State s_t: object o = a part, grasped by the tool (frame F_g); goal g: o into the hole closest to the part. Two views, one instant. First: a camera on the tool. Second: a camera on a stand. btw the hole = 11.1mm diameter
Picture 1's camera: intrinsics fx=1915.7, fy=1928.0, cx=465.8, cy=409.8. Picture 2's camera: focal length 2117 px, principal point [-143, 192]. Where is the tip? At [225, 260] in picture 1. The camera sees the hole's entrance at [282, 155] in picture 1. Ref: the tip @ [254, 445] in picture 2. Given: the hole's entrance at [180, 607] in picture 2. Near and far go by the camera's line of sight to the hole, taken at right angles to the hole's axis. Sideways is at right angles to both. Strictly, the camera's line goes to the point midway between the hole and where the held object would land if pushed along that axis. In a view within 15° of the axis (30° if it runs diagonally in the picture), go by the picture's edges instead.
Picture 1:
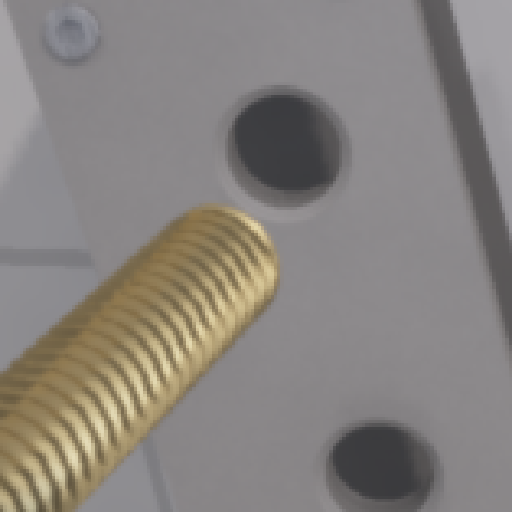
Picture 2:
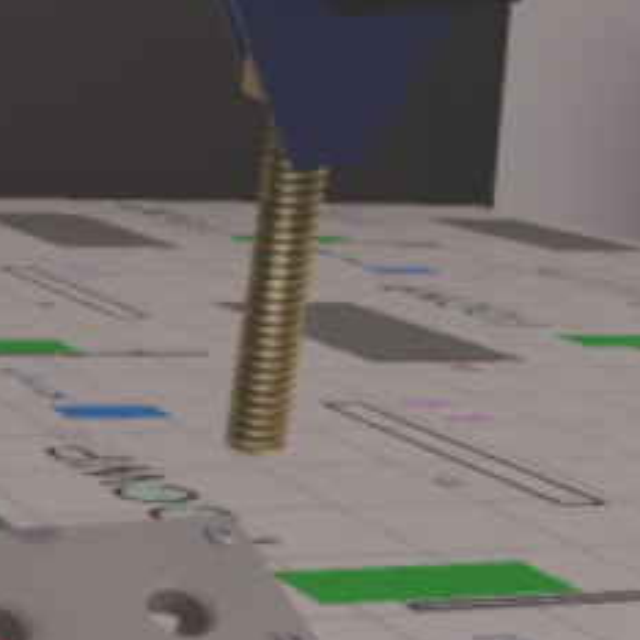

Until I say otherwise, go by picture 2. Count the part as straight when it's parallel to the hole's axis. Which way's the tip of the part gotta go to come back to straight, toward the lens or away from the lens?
Away
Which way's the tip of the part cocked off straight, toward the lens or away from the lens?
Toward
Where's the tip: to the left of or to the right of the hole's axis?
right
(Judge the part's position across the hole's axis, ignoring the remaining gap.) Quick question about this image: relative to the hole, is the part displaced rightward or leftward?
It's displaced rightward.
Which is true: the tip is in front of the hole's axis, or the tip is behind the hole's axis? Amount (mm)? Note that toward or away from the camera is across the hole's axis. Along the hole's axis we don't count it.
behind, 1 mm
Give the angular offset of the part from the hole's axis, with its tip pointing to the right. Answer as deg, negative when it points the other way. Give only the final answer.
+13
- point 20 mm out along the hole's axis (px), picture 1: [254, 215]
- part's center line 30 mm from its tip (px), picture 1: [34, 444]
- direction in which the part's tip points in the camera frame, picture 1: [0.31, -0.46, 0.83]
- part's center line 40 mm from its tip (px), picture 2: [290, 202]
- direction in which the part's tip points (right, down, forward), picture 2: [-0.08, 0.96, 0.28]
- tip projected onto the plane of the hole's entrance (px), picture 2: [185, 607]
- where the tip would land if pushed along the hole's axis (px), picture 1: [279, 146]
